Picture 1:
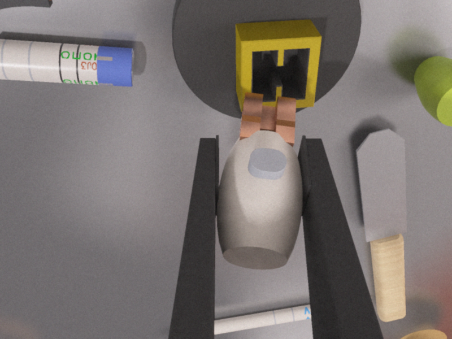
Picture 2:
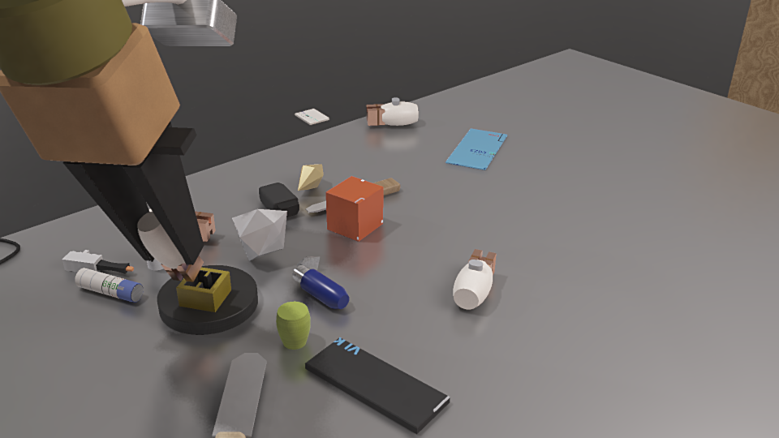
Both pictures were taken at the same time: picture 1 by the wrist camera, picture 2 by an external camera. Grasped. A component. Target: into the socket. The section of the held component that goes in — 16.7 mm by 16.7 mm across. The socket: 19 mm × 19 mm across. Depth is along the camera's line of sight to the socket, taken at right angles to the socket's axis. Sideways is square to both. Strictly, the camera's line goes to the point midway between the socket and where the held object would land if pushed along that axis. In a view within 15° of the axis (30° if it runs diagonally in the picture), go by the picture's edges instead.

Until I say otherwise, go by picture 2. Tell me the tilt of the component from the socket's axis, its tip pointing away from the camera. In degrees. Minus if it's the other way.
12
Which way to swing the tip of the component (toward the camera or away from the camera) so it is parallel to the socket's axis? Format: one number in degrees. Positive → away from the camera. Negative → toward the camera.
-12
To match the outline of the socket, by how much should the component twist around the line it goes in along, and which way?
Anticlockwise, 5°.
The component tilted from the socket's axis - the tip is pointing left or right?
Right
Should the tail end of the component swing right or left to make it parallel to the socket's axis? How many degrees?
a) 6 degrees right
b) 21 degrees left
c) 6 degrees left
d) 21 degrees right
d
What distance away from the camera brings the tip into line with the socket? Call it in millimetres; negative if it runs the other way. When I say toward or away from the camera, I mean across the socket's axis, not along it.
3.2
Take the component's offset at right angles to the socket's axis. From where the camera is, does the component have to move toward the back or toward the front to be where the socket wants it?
back
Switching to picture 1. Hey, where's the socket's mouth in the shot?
(279, 76)
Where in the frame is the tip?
(267, 110)
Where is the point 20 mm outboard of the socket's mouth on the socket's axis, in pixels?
(291, 105)
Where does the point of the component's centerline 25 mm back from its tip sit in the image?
(262, 172)
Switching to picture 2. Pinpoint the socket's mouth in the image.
(203, 279)
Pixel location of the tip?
(188, 271)
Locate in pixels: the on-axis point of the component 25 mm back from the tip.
(171, 248)
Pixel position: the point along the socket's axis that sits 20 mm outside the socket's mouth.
(199, 255)
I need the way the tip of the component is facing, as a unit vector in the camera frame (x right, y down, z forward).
[0.28, 0.65, 0.71]
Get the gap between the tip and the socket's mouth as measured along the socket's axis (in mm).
10.1
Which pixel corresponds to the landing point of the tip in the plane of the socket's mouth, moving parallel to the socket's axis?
(190, 283)
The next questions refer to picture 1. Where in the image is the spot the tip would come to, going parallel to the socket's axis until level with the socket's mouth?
(262, 95)
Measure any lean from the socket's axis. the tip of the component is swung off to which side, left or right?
right
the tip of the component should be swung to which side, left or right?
left
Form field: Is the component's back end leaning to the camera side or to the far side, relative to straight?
The back end leans 15° to the far side.
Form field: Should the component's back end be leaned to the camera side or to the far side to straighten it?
The back end should be leaned 15° to the camera side.
